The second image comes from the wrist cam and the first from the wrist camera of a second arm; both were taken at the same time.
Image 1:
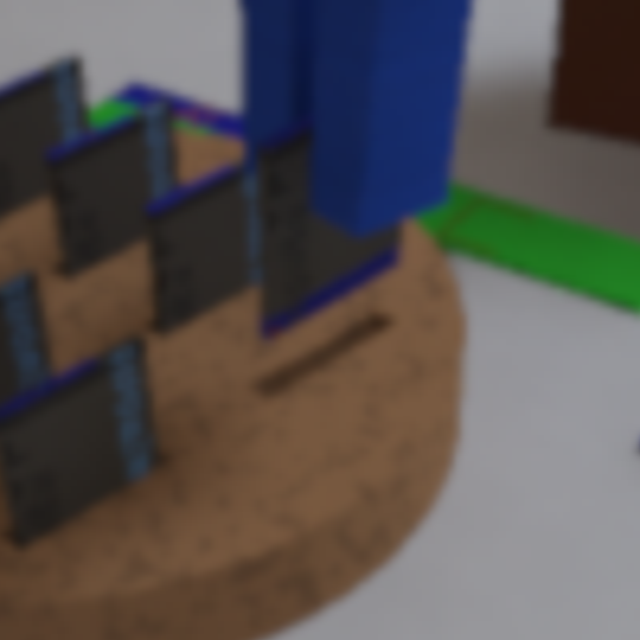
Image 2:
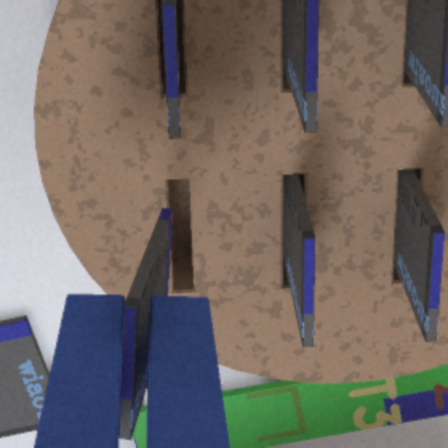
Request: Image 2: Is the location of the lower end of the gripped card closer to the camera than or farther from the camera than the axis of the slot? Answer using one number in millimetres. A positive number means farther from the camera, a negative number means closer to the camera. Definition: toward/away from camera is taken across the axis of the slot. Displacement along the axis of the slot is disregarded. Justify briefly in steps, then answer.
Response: Image 2: leading end at (164, 265), slot at (181, 237)
Image 1: leading end at (330, 300), slot at (322, 353)
Let g be the gap along the axis, d the offset away from image 2's camera, and s the offset to the right in image 2
s ≈ -3.3 mm
In image 2 it looks 5.1 mm out along the axis: 0.57 g + 0.82 d + 0.01 s = 5.1
In image 1 it looks 7.1 mm out along the axis: 0.82 g + 0.38 d + 0.42 s = 7.1
Solving: g = 11.0 mm, d = -1.4 mm
Final answer: -1.4
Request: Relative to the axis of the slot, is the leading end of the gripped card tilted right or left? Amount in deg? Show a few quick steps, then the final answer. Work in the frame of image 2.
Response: Leading end at (164, 265)
30 mm back along its center line: (130, 366)
If it were straight, that would be at (164, 384)
The difference has a component of 33.8 px left
At about 6.43 px/mm, that's 33.8 / 6.43 = 5.3 mm
Its back end leans asin(5.3 / 30) = 10° that way, so its leading end points right
Final answer: Right, 10 degrees
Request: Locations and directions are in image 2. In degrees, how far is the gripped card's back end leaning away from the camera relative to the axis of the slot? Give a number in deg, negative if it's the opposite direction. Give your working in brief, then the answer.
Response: Leading end at (164, 265)
30 mm back along its center line: (130, 366)
If it were straight, that would be at (164, 384)
The difference has a component of 15.7 px closer to the camera
At about 5.09 px/mm, that's 15.7 / 5.09 = 3.1 mm
Its back end leans asin(3.1 / 30) = 6° that way, so its leading end points farther from the camera
Final answer: -6
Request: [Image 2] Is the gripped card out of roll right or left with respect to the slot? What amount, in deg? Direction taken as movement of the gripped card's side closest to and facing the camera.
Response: Right, 5 degrees
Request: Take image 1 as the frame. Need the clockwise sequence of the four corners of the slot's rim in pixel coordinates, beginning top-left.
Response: (246, 386), (373, 310), (394, 321), (267, 398)
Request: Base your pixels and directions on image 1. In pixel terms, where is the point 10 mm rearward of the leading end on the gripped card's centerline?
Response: (332, 244)
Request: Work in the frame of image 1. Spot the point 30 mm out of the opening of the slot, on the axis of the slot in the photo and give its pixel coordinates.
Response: (318, 160)
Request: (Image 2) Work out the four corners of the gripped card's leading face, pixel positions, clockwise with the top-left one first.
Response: (162, 207), (173, 208), (166, 321), (156, 320)
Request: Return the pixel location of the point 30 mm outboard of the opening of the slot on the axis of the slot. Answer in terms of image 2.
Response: (184, 341)
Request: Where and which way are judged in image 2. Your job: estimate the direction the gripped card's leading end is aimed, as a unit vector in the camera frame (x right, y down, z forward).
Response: [0.17, -0.25, 0.96]
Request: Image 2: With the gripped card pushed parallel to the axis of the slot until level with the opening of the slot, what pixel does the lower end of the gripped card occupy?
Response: (164, 231)
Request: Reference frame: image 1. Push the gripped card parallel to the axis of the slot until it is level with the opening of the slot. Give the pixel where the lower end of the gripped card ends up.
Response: (330, 366)
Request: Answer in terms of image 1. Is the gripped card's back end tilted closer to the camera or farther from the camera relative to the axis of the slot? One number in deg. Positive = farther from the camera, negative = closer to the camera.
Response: -11
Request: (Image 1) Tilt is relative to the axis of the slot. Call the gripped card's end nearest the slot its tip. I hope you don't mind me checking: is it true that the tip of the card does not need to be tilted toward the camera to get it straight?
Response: No
